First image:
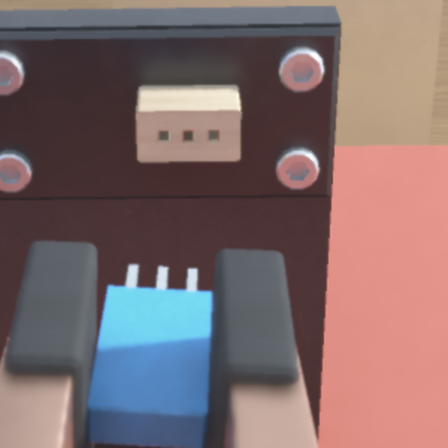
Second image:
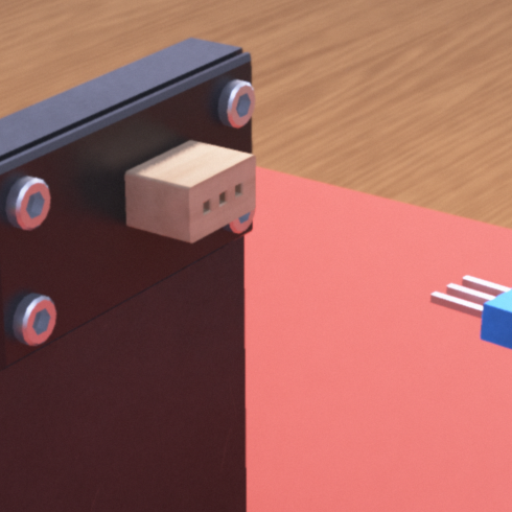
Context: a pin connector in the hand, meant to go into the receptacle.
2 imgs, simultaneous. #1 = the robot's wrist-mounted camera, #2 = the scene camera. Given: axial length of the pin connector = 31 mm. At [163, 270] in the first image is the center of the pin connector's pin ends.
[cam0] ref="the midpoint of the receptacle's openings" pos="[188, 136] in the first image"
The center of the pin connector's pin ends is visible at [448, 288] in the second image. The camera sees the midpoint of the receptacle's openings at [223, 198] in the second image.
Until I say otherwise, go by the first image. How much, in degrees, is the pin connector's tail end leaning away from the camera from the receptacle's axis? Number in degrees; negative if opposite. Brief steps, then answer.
Leading end at [163, 270]
30 mm back along its center line: [146, 424]
If it were straight, that would be at [157, 417]
The difference has a component of 7.4 px further from the camera
At about 8.47 px/mm, that's 7.4 / 8.47 = 0.9 mm
Its tail end leans asin(0.9 / 30) = 2° that way, so its leading end points nearer to the camera
Final answer: 2
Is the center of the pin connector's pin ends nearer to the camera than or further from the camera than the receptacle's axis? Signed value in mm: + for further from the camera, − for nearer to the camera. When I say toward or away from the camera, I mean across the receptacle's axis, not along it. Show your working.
The first image: leading end at [163, 270], receptacle at [188, 136]
The second image: leading end at [448, 288], receptacle at [223, 198]
Let g be the gap along the axis, d the offset away from the first image's camera, and s the offset to the right in the first image
s ≈ -3.0 mm
In the first image it looks 15.7 mm out along the axis: 0.37 g + 0.93 d + 0.02 s = 15.7
In the second image it looks 28.5 mm out along the axis: 0.84 g + 0.23 d + 0.5 s = 28.5
Solving: g = 34.9 mm, d = 3.1 mm
Final answer: 3.1
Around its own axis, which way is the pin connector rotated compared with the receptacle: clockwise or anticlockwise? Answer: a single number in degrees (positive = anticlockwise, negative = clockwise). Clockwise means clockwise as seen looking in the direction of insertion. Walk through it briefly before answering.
Across its leading end, its midline runs from [129, 268] to [197, 272]
Matched to the receptacle, that would run from [129, 270] to [197, 271]
So it's rolled about 3° clockwise
Final answer: -3
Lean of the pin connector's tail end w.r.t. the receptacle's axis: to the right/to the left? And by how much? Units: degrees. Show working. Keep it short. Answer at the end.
Leading end at [163, 270]
30 mm back along its center line: [146, 424]
If it were straight, that would be at [157, 417]
The difference has a component of 11.1 px to the left
At about 10.33 px/mm, that's 11.1 / 10.33 = 1.1 mm
Its tail end leans asin(1.1 / 30) = 2° that way, so its leading end points to the right
Final answer: 2 deg left
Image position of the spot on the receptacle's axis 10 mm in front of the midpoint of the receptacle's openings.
[188, 164]
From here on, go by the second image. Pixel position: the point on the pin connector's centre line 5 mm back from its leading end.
[485, 300]
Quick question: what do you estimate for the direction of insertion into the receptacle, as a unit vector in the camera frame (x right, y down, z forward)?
[-0.78, -0.23, 0.58]
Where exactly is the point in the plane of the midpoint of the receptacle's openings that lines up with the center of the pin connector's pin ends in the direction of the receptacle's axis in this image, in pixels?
[209, 226]
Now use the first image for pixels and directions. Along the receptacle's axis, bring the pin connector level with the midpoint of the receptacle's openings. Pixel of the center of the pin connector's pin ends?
[167, 155]
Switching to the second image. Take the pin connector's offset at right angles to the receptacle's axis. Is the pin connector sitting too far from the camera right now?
No
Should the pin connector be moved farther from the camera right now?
Yes
